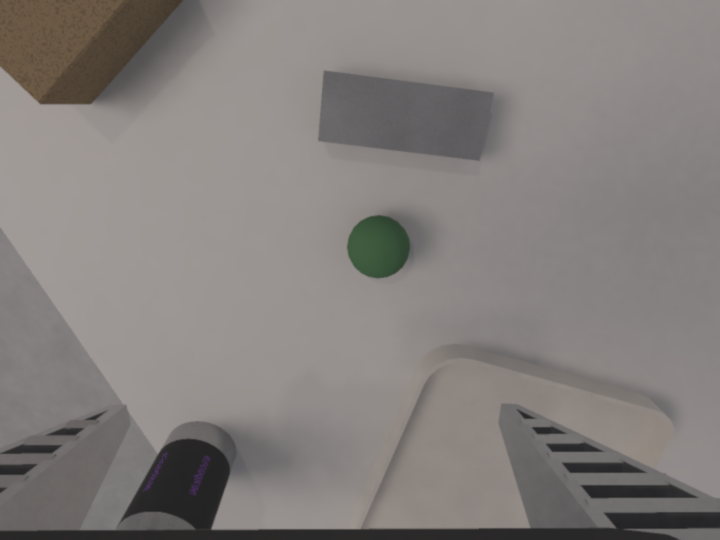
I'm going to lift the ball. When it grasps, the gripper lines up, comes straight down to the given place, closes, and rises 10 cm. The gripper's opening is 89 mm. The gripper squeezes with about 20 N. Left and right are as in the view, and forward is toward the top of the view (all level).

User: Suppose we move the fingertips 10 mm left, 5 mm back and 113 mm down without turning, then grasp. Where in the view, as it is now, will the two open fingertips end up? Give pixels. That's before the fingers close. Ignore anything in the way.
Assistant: (223, 266) and (406, 266)

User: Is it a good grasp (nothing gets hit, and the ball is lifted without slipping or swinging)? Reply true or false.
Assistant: false
